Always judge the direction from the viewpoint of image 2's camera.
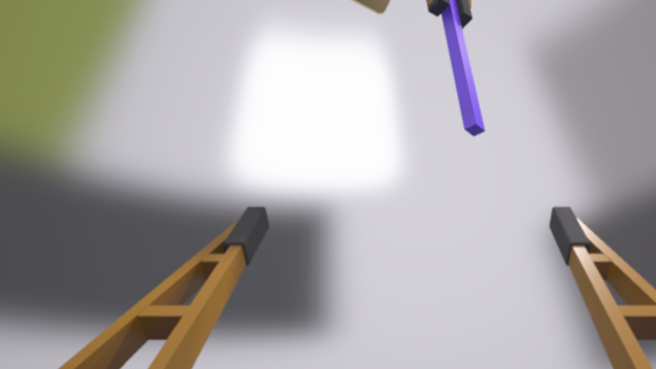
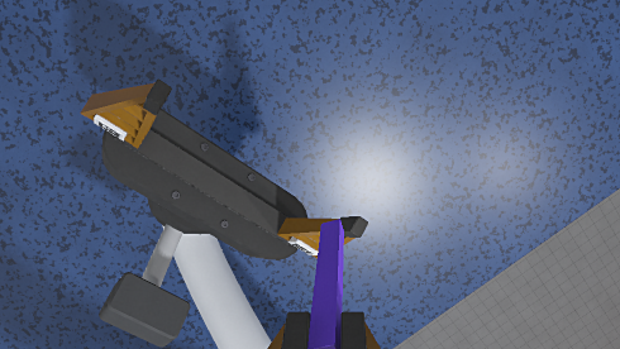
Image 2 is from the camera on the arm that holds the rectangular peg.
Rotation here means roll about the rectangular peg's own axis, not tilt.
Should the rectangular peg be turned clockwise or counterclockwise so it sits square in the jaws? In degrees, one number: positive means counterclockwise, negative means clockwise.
-16.0

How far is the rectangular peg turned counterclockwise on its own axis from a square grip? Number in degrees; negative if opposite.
16.0
